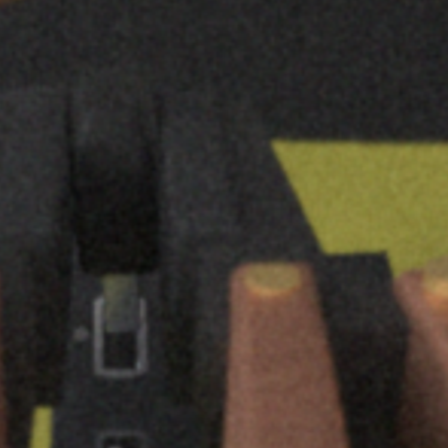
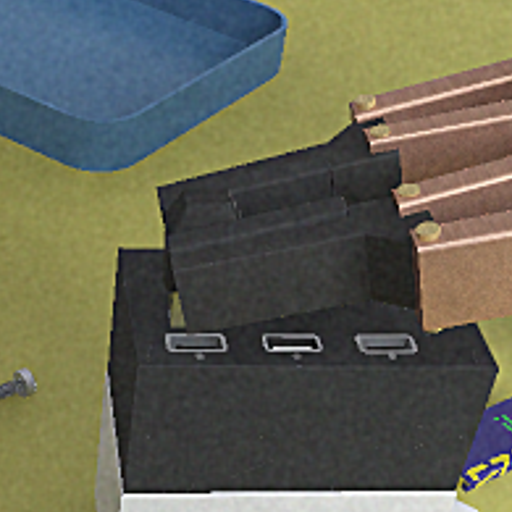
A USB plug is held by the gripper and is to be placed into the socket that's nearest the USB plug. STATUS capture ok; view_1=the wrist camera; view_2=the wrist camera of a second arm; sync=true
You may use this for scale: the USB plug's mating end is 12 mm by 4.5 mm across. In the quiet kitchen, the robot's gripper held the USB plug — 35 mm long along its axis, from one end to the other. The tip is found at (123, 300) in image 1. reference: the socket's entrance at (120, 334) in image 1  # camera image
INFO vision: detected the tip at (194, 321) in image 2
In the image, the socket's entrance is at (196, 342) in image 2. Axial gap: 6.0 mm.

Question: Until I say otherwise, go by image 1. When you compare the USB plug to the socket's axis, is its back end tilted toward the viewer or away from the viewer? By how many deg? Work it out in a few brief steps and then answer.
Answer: If it were straight, the USB plug would be seen about 42° from end-on
It's seen about 45° from end-on
Its back end leans 45 - 42 = 3° away from the viewer, so its tip points toward the viewer
Answer: 3° away

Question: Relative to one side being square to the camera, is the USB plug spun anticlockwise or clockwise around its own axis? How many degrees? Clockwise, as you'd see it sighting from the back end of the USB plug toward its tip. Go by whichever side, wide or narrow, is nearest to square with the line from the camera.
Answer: 2° clockwise

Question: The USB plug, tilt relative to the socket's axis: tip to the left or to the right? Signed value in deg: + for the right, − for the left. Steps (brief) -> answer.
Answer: Tip at (123, 300)
30 mm back along its center line: (111, 120)
If it were straight, that would be at (122, 126)
The difference has a component of 10.7 px to the left
At about 8.56 px/mm, that's 10.7 / 8.56 = 1.2 mm
Its back end leans asin(1.2 / 30) = 2° that way, so its tip points to the right
Answer: 2

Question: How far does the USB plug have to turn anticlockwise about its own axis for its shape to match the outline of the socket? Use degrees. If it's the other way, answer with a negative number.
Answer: 1

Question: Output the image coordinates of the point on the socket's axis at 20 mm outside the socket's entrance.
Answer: (118, 231)

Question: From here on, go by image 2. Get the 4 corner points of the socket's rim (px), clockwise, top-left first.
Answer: (168, 336), (220, 336), (223, 349), (171, 349)

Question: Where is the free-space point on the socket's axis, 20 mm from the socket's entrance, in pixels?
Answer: (206, 273)

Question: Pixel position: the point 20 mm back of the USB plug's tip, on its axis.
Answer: (201, 251)

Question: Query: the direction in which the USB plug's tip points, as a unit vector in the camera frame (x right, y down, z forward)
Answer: [-0.05, 0.70, 0.71]

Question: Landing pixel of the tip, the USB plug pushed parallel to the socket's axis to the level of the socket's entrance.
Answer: (191, 341)

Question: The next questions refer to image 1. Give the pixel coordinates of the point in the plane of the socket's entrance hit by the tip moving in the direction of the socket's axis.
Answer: (123, 329)

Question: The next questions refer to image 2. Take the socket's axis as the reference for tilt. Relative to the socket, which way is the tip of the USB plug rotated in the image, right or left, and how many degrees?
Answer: Right, 2 degrees

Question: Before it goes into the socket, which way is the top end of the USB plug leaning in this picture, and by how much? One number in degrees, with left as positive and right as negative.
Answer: 2°

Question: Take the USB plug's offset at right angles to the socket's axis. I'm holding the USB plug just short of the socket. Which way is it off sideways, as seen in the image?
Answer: Left.

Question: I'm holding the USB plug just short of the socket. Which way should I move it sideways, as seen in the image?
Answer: Right.
